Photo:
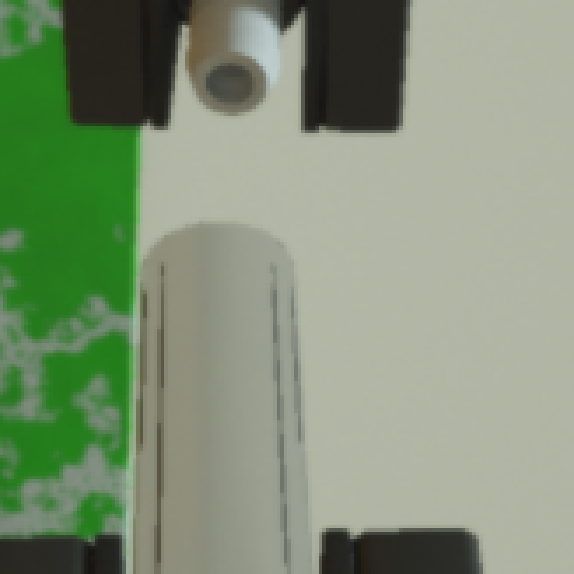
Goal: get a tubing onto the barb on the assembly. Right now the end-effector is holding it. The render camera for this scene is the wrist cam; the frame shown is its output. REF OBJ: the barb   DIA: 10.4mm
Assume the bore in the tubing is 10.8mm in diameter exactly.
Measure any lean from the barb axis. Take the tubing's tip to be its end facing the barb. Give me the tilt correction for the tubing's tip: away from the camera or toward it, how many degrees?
Away from the camera, 6°
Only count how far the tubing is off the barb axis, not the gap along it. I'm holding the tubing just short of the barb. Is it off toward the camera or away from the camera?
It's off away from the camera.
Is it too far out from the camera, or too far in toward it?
Too far out from the camera, 2.9 mm.
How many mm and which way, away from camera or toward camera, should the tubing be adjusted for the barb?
2.9 mm toward the camera.
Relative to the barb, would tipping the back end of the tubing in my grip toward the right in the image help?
No
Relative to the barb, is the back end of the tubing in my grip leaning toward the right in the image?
Yes
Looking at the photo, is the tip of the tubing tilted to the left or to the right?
To the left.
